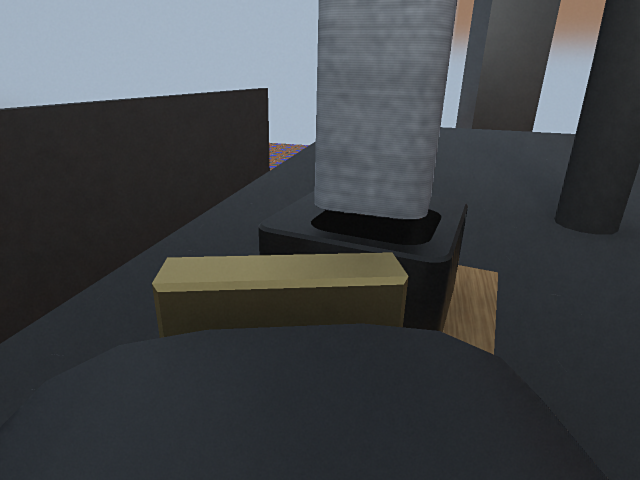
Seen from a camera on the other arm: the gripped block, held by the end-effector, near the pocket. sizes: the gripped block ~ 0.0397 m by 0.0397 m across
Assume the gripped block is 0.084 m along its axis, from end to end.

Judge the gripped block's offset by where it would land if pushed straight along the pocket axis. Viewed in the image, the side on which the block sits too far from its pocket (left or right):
Left

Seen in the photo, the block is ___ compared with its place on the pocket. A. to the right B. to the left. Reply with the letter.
B
